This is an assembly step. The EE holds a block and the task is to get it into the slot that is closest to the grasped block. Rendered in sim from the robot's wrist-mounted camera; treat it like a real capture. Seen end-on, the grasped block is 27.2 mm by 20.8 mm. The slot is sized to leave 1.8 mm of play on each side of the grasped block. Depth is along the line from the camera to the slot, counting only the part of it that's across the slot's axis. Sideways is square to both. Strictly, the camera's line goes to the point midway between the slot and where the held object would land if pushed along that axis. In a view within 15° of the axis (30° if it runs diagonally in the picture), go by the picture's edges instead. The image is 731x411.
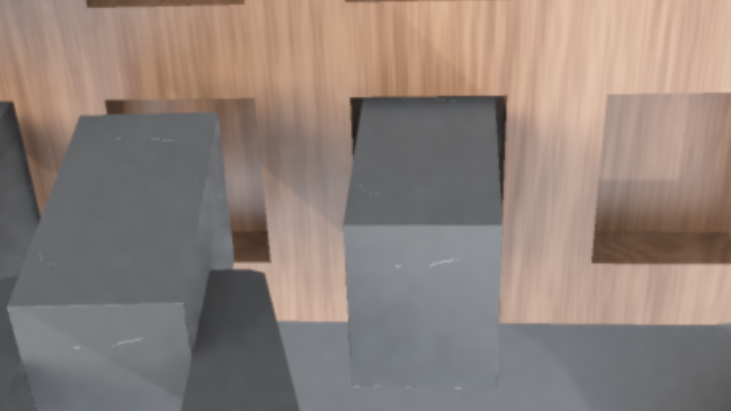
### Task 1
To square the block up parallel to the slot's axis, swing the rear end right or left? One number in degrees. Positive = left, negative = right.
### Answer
6

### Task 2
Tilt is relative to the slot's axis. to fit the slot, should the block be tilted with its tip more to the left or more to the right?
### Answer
right

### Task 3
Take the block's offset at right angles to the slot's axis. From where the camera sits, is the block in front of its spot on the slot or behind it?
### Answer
in front

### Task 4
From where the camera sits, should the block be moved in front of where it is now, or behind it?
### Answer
behind

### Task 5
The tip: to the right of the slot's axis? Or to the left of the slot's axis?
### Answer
Left

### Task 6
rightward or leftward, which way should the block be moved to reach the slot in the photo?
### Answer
rightward

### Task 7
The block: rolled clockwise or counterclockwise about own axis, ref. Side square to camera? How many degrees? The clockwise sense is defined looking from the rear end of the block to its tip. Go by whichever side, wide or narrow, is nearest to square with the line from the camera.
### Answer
18° counterclockwise

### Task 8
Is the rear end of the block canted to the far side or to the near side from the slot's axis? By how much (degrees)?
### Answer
1° to the far side

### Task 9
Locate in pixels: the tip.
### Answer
(160, 190)

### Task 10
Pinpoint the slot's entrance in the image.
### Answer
(191, 184)

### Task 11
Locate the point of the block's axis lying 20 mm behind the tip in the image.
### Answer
(143, 265)

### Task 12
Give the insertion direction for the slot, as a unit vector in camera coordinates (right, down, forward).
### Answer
[0.09, -0.58, 0.81]

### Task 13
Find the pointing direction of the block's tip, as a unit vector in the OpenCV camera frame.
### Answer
[0.01, -0.62, 0.78]

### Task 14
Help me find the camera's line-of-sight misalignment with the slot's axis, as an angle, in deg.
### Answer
31

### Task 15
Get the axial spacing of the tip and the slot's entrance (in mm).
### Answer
10.9

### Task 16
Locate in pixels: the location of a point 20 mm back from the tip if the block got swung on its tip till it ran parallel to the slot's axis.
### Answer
(130, 259)
